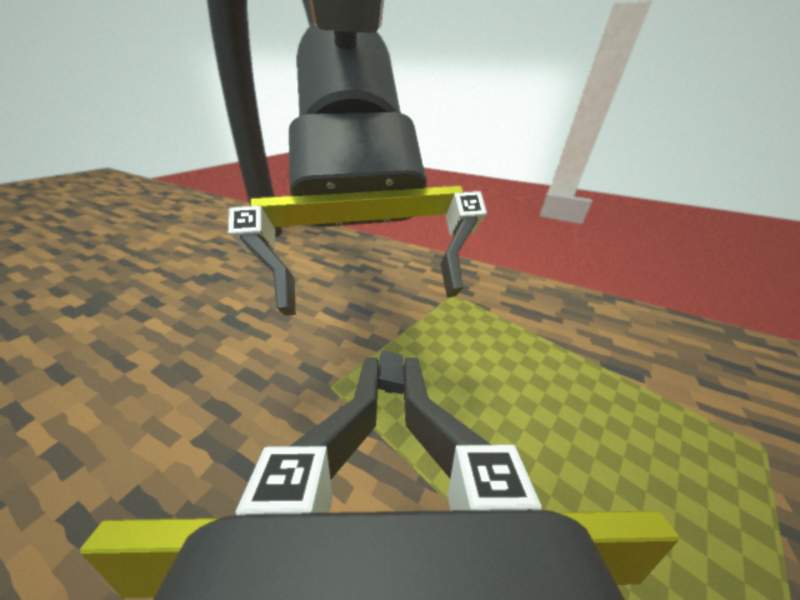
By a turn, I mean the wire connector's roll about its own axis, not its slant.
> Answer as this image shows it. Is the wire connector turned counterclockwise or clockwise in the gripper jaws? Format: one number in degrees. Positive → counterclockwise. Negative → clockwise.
-16
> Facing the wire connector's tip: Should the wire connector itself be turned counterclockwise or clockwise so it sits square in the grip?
clockwise
